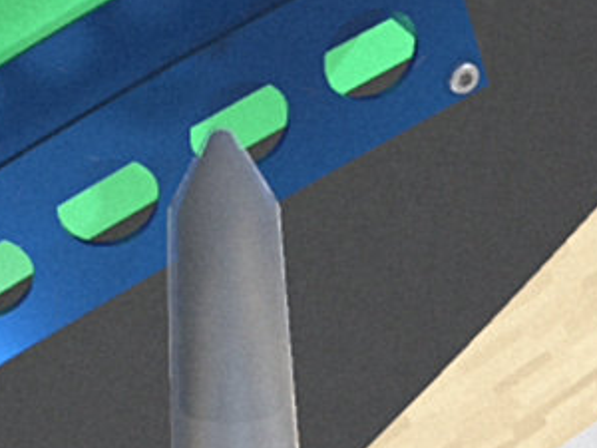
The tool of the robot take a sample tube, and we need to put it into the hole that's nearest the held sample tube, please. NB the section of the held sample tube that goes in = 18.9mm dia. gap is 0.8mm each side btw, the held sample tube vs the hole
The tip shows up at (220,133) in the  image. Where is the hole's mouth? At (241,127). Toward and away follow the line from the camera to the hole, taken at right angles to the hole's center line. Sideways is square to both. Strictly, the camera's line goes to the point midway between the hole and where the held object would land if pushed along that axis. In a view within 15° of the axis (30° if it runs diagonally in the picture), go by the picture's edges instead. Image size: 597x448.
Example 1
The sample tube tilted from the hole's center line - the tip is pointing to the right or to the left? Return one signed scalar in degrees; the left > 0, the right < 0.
-23

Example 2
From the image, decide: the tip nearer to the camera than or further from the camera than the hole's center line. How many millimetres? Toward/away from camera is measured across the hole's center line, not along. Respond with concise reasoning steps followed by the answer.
Tip at (220,133), hole at (241,127)
Gap along the axis ≈ 10.1 mm
Pushed straight in, it lands at (205,108)
Its miss has a component of 36.0 px nearer to the camera
Scale that way ≈ 4.38 px/mm
Offset = 36.0 / 4.38 = 8.2 mm
Final answer: 8.2 mm nearer

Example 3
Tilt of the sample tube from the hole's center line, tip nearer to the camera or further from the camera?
nearer

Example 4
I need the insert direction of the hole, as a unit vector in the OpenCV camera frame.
[-0.35, -0.60, 0.72]

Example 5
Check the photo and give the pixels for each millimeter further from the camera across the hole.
4.3

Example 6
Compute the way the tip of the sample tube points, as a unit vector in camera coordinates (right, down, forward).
[-0.07, -0.88, 0.46]
